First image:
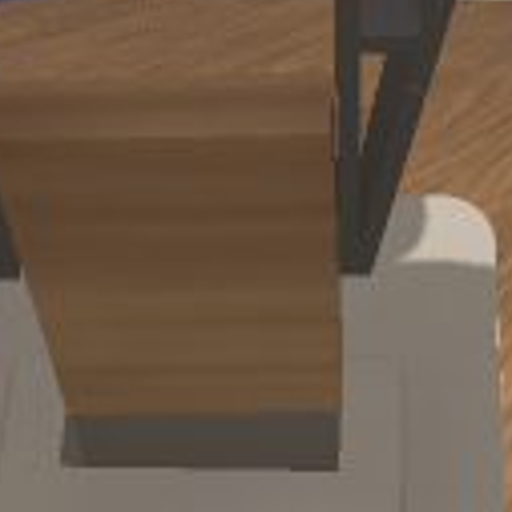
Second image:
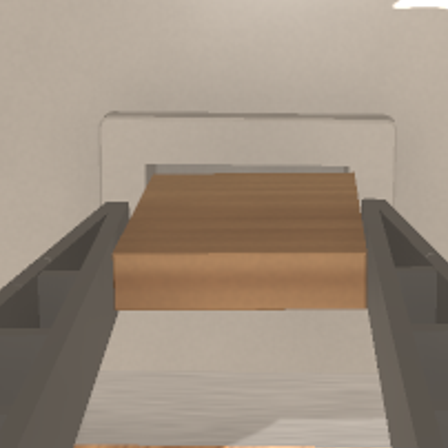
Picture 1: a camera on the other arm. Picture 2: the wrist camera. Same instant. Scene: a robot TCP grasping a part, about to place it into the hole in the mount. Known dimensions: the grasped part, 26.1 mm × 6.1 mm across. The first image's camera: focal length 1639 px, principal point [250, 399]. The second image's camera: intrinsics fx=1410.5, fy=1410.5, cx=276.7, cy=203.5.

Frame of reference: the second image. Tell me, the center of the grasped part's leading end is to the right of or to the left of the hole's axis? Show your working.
Tip at [253, 195], hole at [247, 191]
Gap along the axis ≈ 7.3 mm
Pushed straight in, it lands at [255, 183]
Its miss has a component of 7.6 px to the right
Scale that way ≈ 7.4 px/mm
Offset = 7.6 / 7.4 = 1.0 mm
Final answer: right
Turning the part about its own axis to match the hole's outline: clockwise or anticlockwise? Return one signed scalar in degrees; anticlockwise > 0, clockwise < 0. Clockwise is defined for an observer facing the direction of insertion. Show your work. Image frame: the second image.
Across its tip, its midline runs from [153, 196] to [354, 195]
Matched to the hole, that would run from [153, 194] to [354, 197]
So it's rolled about 1° anticlockwise
Final answer: -1
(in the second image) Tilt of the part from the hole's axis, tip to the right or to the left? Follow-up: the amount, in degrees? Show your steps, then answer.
Tip at [253, 195]
30 mm back along its center line: [243, 257]
If it were straight, that would be at [248, 256]
The difference has a component of 4.6 px to the left
At about 9.16 px/mm, that's 4.6 / 9.16 = 0.5 mm
Its rear end leans asin(0.5 / 30) = 1° that way, so its tip points to the right
Final answer: right, 1 deg
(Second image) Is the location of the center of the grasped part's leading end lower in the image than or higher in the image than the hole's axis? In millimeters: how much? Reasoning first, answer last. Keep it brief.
Tip at [253, 195], hole at [247, 191]
Gap along the axis ≈ 7.3 mm
Pushed straight in, it lands at [255, 183]
Its miss has a component of 8.2 px toward the top of the picture
Scale that way ≈ 7.23 px/mm
Offset = 8.2 / 7.23 = 1.1 mm
Final answer: higher, 1.1 mm
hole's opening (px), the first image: [200, 435]
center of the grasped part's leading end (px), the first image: [206, 386]
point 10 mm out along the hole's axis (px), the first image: [192, 381]
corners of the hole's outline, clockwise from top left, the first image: [67, 401], [340, 405], [339, 471], [58, 466]
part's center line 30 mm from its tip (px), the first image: [171, 186]
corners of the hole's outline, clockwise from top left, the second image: [145, 163], [349, 166], [348, 220], [146, 217]
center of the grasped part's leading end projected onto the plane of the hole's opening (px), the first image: [211, 426]
